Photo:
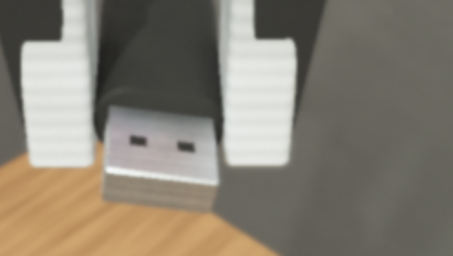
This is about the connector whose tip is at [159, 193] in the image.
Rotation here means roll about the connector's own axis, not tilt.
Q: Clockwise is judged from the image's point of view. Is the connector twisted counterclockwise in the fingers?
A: No
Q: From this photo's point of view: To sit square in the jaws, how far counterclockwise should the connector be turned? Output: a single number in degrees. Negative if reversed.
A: 9
